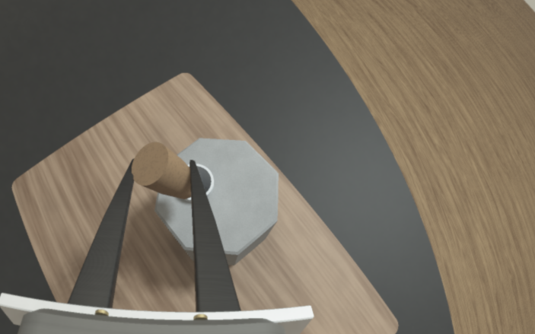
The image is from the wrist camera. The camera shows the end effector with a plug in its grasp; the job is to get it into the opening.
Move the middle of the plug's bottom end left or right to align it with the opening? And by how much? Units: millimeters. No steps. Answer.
Right, 6.0 mm

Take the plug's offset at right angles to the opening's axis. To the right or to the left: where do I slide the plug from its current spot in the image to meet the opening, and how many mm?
To the right, 6.0 mm

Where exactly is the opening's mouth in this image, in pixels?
(194, 181)

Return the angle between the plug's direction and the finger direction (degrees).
65 deg

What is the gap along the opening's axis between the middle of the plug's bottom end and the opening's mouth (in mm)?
23.9 mm

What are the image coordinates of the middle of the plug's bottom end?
(186, 185)

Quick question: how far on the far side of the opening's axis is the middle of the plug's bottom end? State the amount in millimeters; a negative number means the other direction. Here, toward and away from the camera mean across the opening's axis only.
-11.5

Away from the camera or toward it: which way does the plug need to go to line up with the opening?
away

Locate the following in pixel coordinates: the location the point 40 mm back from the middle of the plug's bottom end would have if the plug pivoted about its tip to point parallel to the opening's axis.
(178, 159)

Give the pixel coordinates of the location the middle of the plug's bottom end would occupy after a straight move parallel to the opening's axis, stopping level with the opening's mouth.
(190, 196)
